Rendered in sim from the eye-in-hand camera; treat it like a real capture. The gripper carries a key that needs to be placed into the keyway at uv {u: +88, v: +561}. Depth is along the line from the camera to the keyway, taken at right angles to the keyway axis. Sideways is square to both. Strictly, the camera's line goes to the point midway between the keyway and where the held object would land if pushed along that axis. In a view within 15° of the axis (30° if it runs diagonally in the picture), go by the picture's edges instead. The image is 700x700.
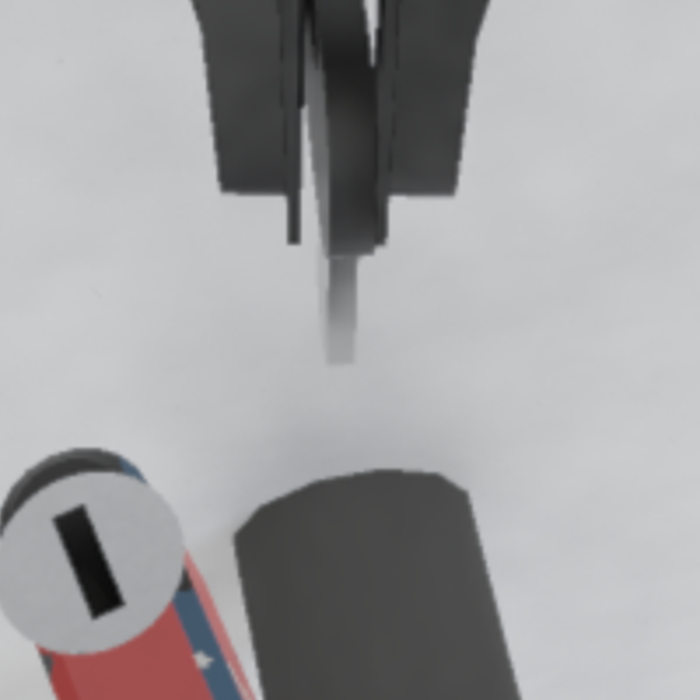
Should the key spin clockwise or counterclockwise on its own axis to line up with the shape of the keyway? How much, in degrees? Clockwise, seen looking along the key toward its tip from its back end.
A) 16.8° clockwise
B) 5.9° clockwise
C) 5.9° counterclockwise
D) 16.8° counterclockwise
D
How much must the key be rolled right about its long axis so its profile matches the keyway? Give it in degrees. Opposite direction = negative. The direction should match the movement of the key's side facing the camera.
+16.8
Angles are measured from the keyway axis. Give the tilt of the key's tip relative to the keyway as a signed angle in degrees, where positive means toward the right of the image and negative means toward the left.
-10.6°
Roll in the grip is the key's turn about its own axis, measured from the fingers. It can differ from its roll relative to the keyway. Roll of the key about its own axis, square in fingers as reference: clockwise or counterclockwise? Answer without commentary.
Counterclockwise
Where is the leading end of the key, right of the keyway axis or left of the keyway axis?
Right
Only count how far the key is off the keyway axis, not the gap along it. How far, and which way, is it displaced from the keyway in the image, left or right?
24 mm right
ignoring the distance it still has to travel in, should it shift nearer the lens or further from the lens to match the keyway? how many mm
nearer the lens, 8 mm
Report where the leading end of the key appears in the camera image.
x=335, y=339
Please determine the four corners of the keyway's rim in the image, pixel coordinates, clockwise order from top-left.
x=51, y=518, x=84, y=502, x=126, y=605, x=92, y=621
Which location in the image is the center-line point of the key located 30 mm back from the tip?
x=337, y=73
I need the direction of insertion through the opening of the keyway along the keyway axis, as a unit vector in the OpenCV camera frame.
[0.18, 0.42, 0.89]
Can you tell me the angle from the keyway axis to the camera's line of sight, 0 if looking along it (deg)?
28.7°
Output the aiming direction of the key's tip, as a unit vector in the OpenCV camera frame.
[0.00, 0.49, 0.87]
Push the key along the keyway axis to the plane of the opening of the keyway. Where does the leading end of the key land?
x=336, y=342
